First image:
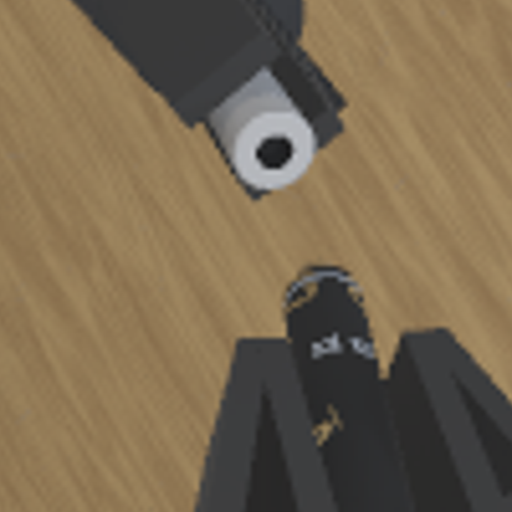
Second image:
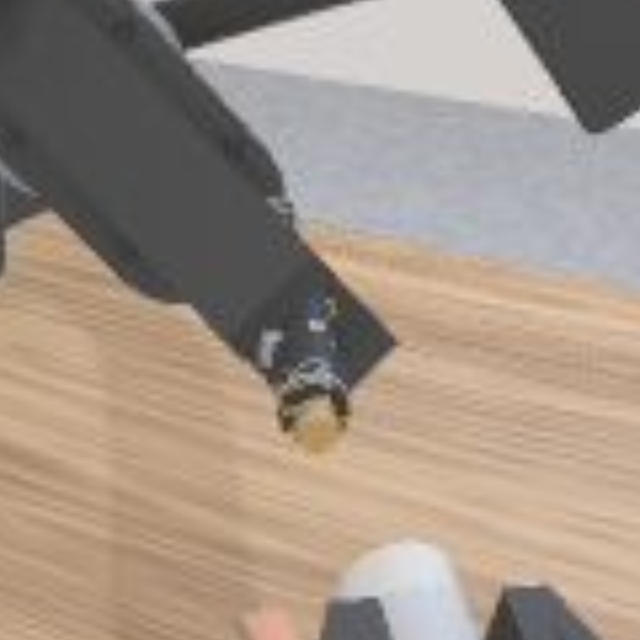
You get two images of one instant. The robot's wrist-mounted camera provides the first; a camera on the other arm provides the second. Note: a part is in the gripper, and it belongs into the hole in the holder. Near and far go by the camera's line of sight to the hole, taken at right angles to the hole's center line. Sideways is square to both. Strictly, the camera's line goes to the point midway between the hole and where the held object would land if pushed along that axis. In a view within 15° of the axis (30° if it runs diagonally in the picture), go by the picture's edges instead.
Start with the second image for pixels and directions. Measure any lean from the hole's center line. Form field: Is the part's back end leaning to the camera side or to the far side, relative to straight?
The back end leans 9° to the far side.
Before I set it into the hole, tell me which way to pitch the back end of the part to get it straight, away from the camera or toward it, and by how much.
Toward the camera by 9°
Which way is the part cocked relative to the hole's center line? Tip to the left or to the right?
Left
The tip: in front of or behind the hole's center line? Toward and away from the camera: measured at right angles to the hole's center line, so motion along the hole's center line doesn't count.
Behind
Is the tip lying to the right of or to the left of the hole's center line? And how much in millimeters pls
2.8 mm left
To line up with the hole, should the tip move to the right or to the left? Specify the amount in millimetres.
2.8 mm right
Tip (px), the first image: (317, 276)
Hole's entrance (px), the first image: (274, 152)
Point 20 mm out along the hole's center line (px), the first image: (317, 221)
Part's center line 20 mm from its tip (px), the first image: (336, 375)
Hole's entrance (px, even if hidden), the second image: (393, 582)
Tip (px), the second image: (318, 437)
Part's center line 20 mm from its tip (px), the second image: (303, 355)
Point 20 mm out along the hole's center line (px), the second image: (349, 449)
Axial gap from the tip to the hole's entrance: 26.4 mm
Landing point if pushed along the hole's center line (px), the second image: (370, 608)
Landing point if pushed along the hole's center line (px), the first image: (261, 177)
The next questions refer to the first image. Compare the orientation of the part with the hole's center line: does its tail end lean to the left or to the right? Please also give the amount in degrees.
10° left
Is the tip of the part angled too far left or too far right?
Too far right
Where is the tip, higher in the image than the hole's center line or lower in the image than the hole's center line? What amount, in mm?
3.4 mm lower
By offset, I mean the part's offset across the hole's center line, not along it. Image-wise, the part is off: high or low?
Low
